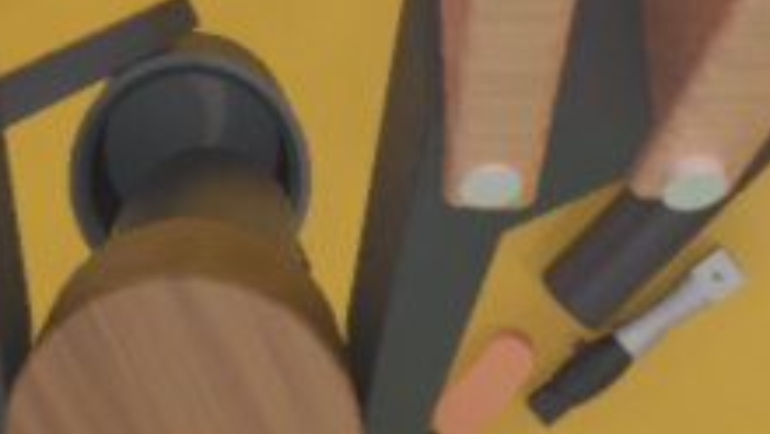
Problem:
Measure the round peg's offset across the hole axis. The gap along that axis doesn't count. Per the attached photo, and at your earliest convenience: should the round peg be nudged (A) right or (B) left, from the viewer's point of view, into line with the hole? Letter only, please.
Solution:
B
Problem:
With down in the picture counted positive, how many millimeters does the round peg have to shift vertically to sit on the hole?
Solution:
-7.1 mm
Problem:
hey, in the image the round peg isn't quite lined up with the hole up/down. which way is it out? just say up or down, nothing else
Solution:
down
